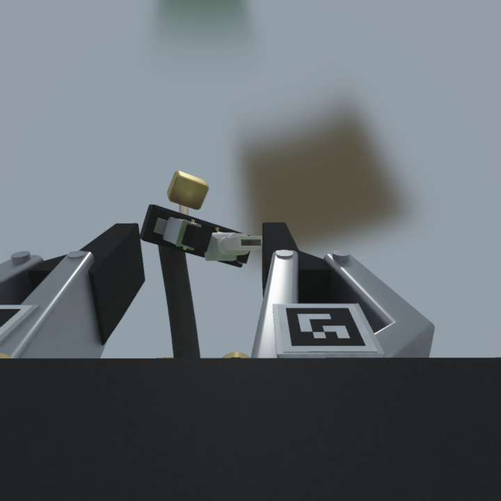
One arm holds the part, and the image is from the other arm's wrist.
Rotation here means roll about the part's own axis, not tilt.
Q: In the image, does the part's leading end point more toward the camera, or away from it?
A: Toward

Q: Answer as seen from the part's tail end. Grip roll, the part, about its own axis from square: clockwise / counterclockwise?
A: Clockwise
